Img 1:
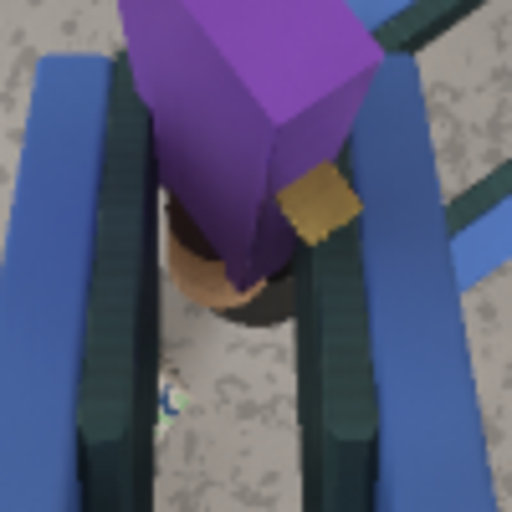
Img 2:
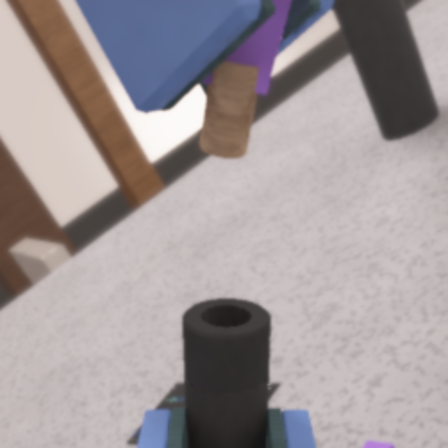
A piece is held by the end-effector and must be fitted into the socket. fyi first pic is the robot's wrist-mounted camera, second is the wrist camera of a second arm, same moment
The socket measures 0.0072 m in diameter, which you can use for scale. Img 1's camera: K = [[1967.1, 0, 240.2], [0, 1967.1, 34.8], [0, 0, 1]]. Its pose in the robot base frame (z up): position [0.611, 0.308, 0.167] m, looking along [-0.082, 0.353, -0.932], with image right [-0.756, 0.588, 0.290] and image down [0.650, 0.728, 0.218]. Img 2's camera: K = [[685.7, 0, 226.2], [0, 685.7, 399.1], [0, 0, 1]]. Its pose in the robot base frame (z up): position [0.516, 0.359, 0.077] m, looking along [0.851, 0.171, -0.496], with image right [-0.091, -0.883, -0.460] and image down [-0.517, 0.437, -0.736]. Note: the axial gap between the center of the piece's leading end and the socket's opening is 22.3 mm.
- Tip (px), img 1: (219, 258)
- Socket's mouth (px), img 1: (264, 232)
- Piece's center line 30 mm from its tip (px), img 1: (227, 93)
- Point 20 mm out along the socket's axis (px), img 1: (270, 214)
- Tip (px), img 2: (222, 149)
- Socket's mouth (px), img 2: (226, 315)
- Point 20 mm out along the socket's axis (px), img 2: (226, 175)
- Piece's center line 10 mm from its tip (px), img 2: (235, 70)
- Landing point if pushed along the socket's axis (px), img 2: (223, 303)
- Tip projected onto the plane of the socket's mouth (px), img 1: (220, 272)
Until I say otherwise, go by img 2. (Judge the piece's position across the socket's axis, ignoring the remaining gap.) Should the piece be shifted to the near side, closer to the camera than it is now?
Yes
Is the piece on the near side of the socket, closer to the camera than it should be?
No
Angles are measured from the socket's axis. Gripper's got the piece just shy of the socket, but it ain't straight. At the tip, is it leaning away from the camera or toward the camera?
Away
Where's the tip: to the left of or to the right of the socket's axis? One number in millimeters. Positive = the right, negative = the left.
-0.5
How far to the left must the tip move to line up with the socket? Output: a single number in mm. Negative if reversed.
-0.5
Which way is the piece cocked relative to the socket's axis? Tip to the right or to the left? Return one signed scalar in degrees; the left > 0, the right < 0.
10
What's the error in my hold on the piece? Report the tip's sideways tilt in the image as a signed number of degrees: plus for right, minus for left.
-10°
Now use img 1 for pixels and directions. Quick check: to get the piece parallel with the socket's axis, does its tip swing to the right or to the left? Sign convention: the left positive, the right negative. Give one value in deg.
-1
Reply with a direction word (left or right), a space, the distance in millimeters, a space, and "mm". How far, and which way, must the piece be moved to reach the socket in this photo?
right 3.2 mm
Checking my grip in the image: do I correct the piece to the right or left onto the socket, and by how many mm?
Right, 3.2 mm
